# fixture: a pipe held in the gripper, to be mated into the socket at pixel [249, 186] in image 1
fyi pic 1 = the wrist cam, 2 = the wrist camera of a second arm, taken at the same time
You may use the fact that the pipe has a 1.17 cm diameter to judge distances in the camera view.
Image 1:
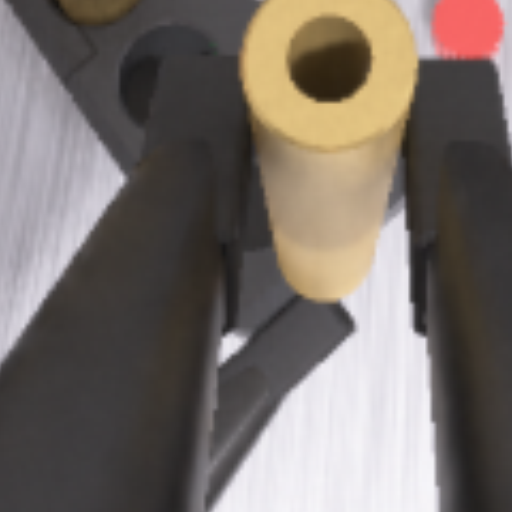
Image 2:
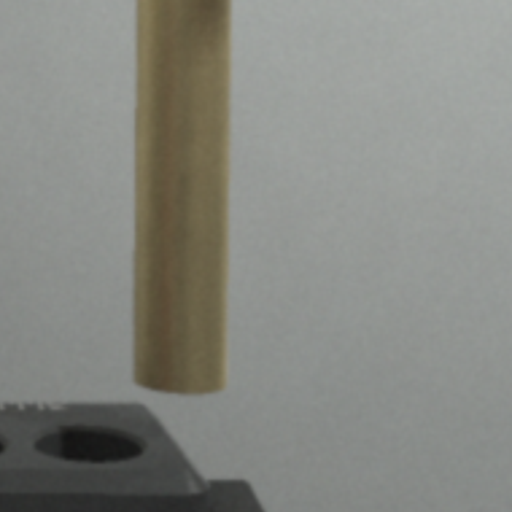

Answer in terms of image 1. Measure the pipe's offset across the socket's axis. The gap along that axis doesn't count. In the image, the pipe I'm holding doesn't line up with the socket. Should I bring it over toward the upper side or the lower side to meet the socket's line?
upper
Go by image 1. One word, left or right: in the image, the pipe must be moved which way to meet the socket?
left
